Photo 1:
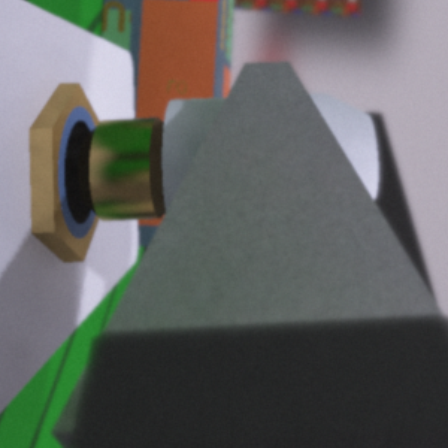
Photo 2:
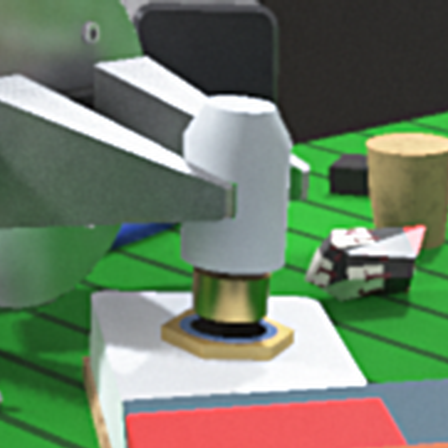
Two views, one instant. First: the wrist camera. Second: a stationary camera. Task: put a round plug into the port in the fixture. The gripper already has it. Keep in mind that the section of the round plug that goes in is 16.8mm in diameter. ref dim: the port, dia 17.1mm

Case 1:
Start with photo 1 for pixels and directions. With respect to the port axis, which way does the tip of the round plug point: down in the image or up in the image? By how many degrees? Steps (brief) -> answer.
Tip at (89, 170)
30 mm back along its center line: (270, 161)
If it were straight, that would be at (270, 162)
The difference has a component of 0.2 px up in the image
At about 5.96 px/mm, that's 0.2 / 5.96 = 0.0 mm
Its tail end leans asin(0.0 / 30) = 0° that way
So: 0°

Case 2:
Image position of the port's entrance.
(81, 171)

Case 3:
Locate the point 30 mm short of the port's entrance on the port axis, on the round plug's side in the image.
(262, 162)

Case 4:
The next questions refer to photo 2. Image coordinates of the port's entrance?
(228, 327)

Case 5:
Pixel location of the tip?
(229, 321)

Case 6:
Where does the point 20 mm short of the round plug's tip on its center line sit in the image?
(233, 231)

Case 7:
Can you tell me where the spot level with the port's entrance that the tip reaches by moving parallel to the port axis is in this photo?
(229, 327)

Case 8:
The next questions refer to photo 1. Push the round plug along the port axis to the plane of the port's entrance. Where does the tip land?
(81, 171)
